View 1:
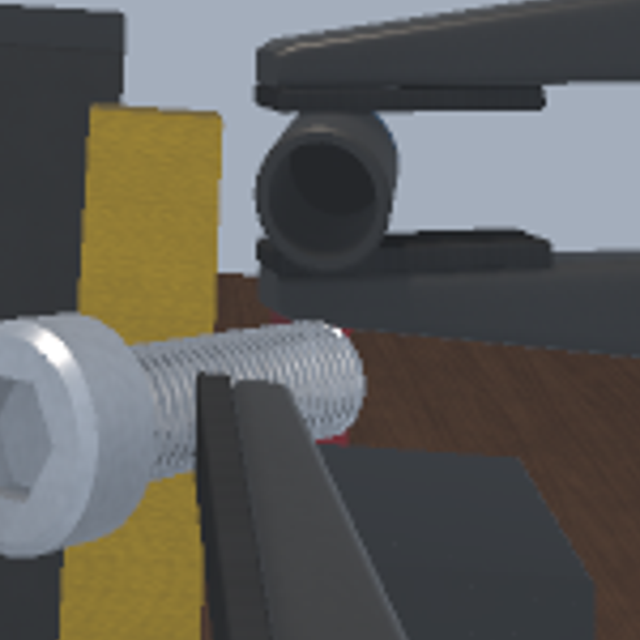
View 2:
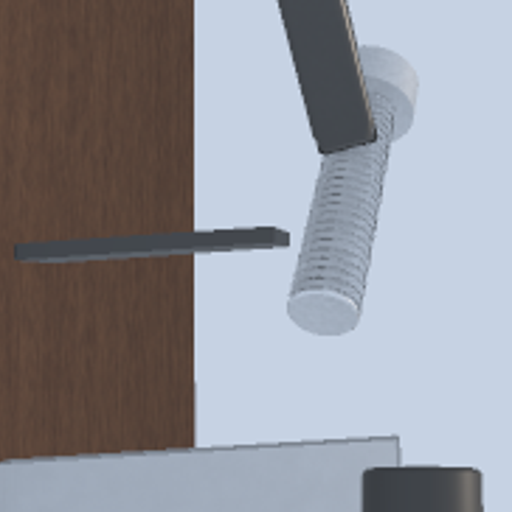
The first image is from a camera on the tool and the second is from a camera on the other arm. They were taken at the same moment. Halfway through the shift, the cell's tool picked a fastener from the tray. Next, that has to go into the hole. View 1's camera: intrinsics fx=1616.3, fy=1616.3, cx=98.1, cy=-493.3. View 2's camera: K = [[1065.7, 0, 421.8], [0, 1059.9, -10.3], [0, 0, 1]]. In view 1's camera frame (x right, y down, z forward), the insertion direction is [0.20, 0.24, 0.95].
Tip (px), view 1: [321, 377]
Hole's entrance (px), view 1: [322, 199]
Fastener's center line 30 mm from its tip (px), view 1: [83, 422]
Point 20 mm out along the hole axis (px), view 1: [303, 242]
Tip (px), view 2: [322, 315]
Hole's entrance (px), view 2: [422, 469]
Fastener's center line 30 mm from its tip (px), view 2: [364, 116]
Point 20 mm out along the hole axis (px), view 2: [422, 266]
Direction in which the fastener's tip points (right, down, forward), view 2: [-0.10, 0.60, -0.79]
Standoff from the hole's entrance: 14.7 mm
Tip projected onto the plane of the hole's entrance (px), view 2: [316, 468]
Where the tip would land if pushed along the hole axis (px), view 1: [333, 331]
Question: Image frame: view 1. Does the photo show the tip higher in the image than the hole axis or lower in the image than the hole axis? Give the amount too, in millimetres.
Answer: Lower, 10.4 mm
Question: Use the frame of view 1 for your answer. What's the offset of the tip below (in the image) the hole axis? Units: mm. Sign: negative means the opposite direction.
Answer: 10.4
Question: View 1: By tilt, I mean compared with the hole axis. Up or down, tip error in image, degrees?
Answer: Down 6°
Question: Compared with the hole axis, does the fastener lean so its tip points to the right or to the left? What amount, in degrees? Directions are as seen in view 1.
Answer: Right, 25°
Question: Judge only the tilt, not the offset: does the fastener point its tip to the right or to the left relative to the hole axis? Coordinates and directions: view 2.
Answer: Left
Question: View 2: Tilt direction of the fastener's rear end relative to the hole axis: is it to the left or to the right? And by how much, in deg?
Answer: Right, 7°
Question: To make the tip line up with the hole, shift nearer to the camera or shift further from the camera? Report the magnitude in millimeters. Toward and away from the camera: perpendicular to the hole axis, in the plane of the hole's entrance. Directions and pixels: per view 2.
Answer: Further, 0.3 mm
